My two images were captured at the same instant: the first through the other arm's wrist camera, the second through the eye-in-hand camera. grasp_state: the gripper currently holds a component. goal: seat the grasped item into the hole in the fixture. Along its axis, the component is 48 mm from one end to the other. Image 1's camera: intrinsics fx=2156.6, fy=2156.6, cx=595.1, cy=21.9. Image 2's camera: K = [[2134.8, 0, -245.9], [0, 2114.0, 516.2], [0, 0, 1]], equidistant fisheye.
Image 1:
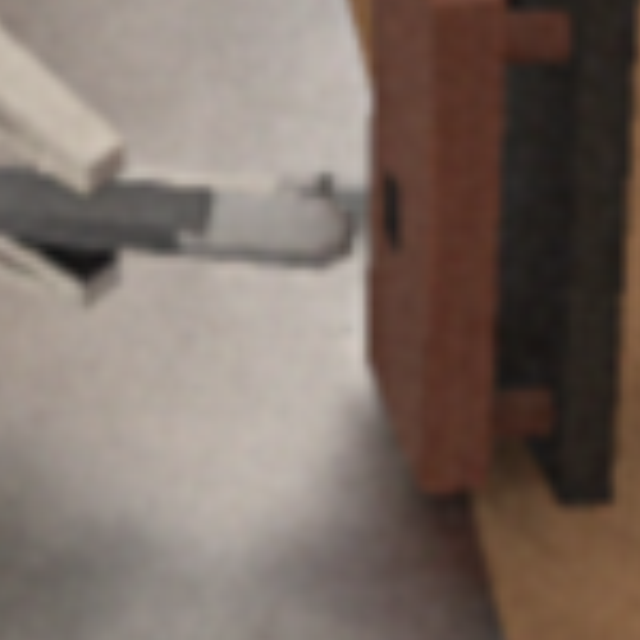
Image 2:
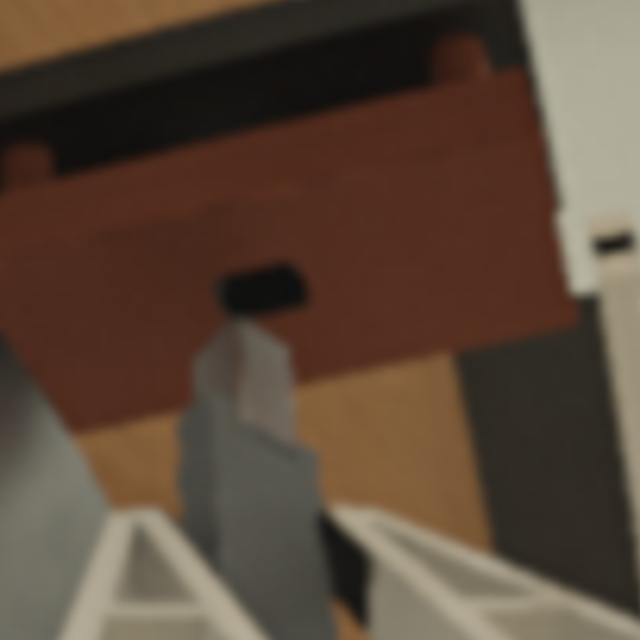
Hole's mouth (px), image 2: (262, 292)
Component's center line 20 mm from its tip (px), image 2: (250, 478)
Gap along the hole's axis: 5 mm
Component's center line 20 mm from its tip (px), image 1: (169, 219)
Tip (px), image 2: (240, 340)
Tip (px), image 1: (349, 237)
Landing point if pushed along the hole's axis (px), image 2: (233, 299)
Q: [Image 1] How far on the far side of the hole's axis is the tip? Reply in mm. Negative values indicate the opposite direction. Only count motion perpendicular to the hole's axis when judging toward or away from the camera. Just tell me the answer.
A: 1
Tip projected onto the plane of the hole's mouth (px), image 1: (391, 234)
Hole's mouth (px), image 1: (392, 211)
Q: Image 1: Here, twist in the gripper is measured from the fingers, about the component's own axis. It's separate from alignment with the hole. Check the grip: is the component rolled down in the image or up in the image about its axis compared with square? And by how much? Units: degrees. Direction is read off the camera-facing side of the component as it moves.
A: Unclear from this view: somewhere between 17.0° down and 47.0° down. I'd look again from closer, or from another side.
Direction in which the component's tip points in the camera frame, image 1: [0.99, 0.09, -0.08]
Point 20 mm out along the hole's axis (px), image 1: (206, 221)
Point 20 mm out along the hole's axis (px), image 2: (291, 480)
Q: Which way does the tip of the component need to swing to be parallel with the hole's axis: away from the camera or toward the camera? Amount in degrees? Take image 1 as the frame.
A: 20.2° away
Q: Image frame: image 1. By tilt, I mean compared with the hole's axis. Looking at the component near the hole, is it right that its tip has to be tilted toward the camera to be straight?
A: No
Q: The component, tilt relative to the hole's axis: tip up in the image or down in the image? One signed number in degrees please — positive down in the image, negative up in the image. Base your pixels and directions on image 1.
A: 8.5
